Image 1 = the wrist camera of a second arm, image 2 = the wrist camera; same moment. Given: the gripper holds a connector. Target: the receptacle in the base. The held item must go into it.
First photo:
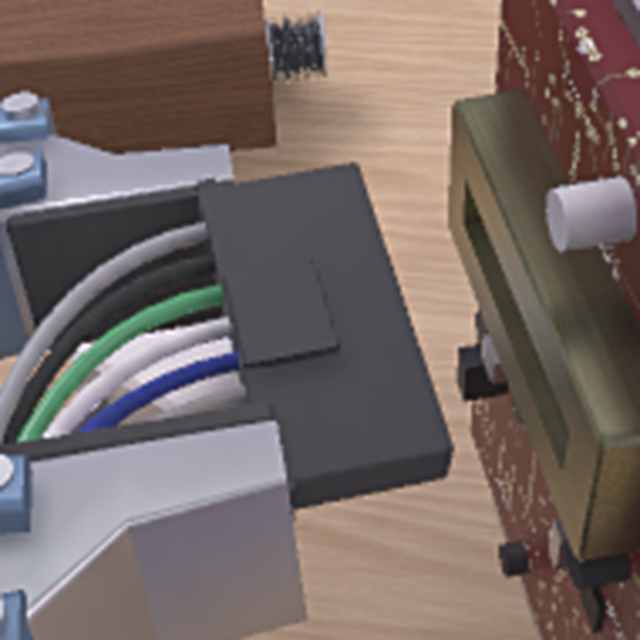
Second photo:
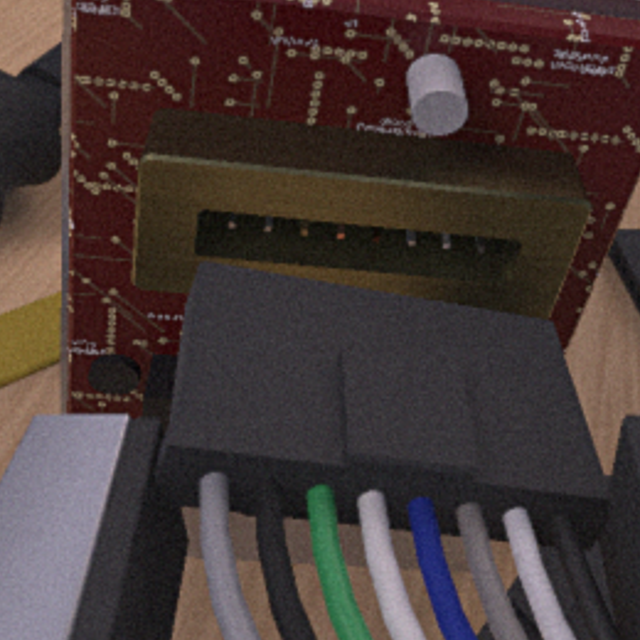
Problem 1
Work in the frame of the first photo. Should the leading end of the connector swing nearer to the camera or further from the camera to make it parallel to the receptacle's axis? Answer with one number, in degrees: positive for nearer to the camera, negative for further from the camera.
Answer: 3

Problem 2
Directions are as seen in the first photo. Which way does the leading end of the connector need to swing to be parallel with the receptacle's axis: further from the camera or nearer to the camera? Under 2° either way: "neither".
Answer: Nearer

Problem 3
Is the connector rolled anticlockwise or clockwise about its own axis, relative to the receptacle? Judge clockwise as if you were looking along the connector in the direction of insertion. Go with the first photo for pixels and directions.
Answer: Clockwise

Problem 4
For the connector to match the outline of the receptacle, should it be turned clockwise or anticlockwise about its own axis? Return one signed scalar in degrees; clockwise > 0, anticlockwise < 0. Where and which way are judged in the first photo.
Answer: -9

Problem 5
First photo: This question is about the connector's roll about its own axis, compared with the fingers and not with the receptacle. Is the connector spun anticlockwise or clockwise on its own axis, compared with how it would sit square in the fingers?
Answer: Clockwise

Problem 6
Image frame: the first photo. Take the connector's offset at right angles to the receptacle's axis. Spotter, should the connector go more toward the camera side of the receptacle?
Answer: No

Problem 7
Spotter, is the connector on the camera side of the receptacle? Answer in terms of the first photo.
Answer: Yes
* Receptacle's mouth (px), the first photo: (510, 315)
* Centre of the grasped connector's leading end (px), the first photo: (400, 311)
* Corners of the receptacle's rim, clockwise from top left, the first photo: (465, 177), (569, 431), (562, 474), (462, 222)
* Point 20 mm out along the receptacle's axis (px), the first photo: (328, 348)
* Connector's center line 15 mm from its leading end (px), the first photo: (260, 338)
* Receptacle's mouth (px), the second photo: (358, 248)
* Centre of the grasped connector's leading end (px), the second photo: (375, 313)
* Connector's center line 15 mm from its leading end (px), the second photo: (392, 467)
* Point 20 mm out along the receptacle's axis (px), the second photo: (364, 417)
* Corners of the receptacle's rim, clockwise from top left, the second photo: (198, 208), (523, 240), (507, 284), (193, 255)
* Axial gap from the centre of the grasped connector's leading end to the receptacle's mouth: 12 mm
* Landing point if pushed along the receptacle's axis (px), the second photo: (370, 219)
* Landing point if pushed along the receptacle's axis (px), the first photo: (514, 290)

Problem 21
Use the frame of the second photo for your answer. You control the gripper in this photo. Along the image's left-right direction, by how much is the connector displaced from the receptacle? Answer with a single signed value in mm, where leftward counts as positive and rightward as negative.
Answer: -1 mm
